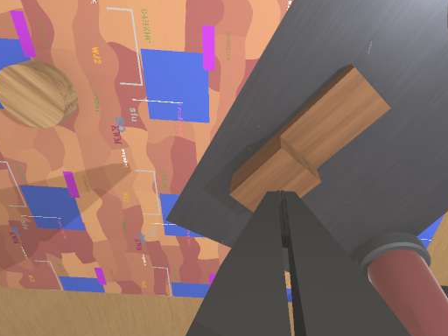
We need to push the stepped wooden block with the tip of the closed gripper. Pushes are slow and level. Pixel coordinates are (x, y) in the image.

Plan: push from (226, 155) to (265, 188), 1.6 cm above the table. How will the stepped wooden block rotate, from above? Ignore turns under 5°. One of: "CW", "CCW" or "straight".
CCW
